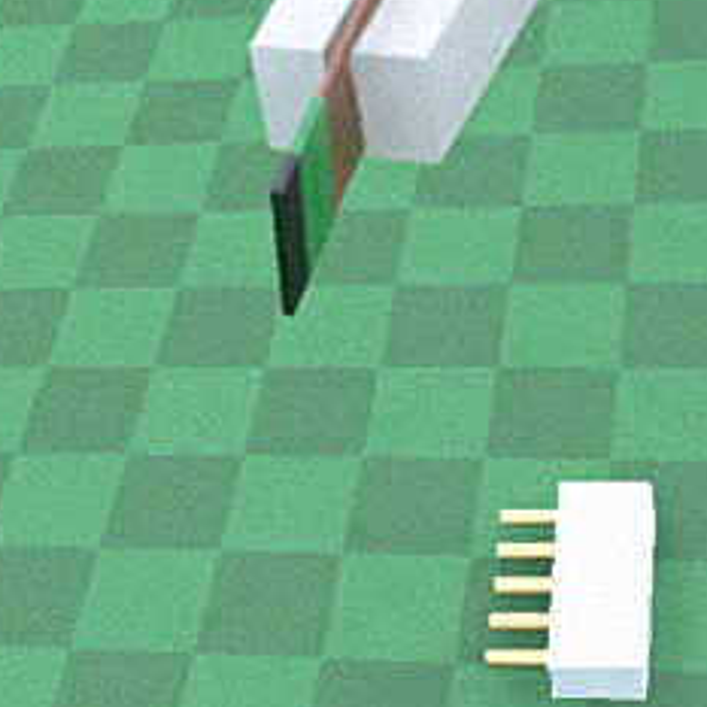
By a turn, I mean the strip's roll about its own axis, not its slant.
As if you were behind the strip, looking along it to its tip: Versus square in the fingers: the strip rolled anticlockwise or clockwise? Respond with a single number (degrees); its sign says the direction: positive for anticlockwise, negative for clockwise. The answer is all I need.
+10.3
